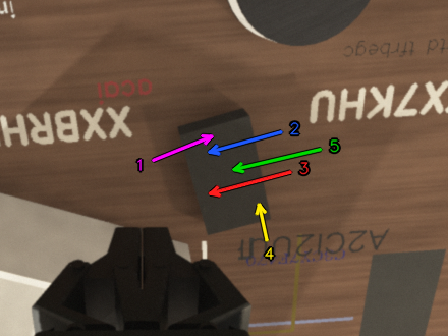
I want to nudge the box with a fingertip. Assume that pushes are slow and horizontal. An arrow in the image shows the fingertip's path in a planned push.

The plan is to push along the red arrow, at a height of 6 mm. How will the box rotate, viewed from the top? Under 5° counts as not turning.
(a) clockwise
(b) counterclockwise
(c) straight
a
